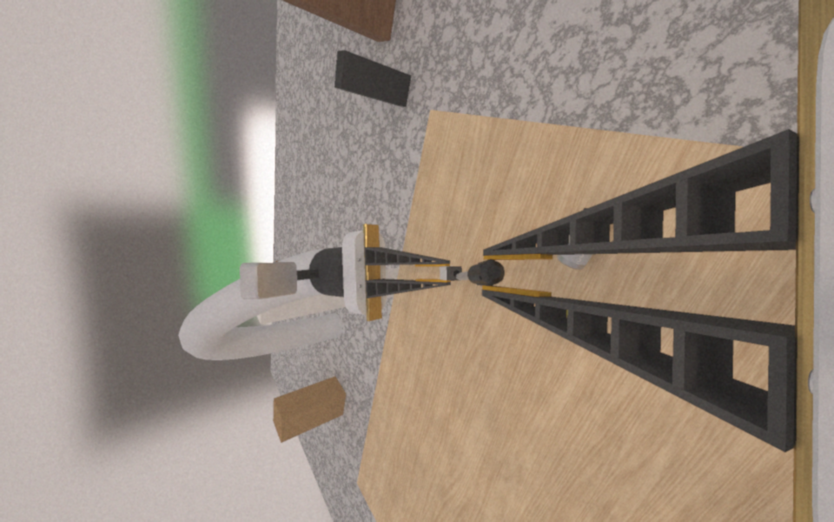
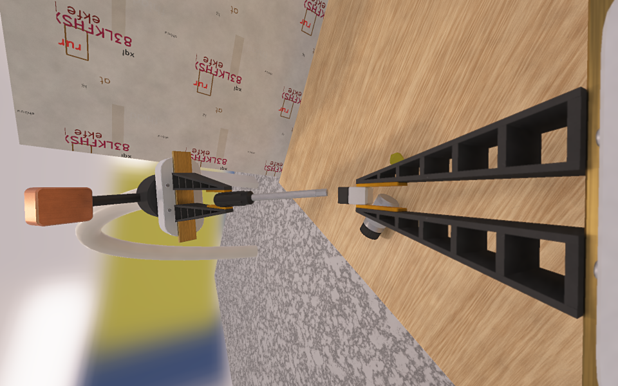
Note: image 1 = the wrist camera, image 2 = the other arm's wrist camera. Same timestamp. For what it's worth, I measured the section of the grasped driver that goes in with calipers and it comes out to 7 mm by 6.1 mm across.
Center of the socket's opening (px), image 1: (456, 273)
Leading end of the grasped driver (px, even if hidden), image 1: (459, 276)
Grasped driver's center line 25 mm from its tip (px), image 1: (463, 276)
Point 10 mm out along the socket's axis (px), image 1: (461, 273)
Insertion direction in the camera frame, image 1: [-0.36, 0.00, 0.93]
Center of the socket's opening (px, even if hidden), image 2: (341, 195)
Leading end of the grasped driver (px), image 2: (327, 192)
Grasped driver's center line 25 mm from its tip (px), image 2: (301, 194)
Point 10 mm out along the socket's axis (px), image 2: (332, 195)
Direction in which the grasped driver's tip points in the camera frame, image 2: [0.94, -0.07, -0.32]
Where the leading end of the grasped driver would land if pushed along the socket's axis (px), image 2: (339, 192)
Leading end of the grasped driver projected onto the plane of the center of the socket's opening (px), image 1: (453, 276)
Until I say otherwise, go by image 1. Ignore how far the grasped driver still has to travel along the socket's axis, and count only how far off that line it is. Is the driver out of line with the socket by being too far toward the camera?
Yes
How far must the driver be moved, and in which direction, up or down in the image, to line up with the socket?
2.8 mm up
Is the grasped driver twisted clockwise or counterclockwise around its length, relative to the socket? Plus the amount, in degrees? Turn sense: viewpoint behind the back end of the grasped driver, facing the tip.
Unclear from this view: somewhere between 28° clockwise and 10° counterclockwise. A closer look or another angle would help.
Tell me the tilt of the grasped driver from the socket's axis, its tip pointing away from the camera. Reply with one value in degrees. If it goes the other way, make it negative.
21
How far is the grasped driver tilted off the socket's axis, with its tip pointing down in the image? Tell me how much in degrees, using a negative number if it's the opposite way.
2
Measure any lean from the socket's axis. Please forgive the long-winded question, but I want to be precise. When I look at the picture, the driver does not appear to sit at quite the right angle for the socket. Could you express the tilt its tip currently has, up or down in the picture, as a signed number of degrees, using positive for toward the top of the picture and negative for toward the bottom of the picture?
-2°
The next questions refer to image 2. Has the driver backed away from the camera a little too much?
No
